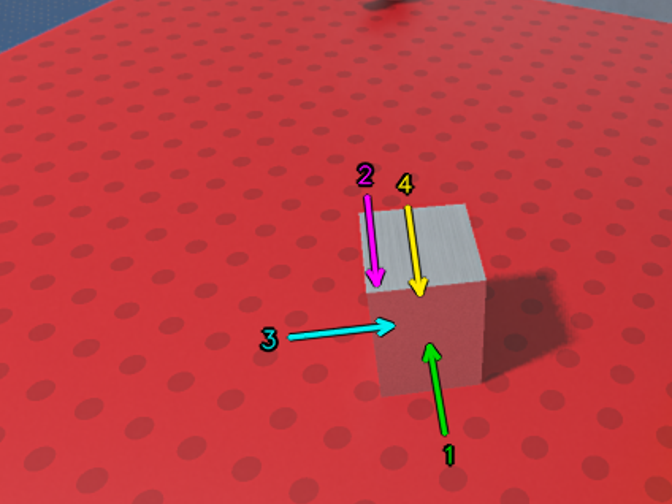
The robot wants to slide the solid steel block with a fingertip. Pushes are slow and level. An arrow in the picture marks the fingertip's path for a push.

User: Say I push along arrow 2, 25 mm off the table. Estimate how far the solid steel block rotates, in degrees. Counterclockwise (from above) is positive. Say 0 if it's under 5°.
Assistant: 29
